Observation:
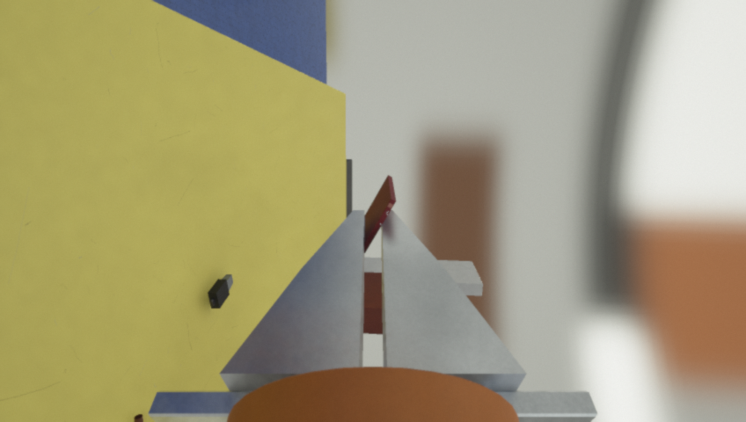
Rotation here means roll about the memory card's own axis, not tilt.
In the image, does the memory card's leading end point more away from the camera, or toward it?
Away
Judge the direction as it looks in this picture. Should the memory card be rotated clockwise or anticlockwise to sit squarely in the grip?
Anticlockwise
